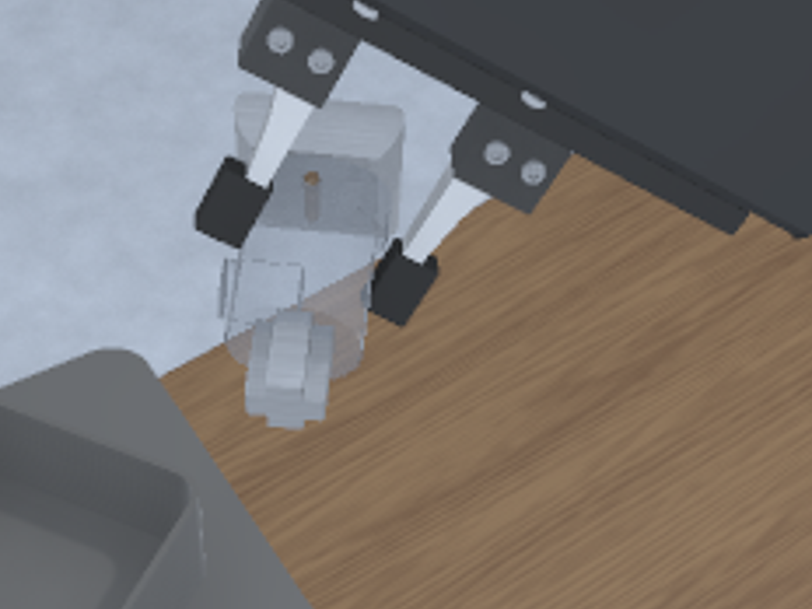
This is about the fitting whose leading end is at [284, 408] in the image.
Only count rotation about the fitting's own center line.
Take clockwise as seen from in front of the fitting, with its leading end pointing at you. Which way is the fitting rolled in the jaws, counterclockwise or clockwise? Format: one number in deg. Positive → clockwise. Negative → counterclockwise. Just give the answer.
-25.9
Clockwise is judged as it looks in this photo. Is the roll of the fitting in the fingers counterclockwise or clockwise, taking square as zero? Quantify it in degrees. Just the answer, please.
counterclockwise, 25.9°
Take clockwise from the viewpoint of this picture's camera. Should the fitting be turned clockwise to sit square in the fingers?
yes
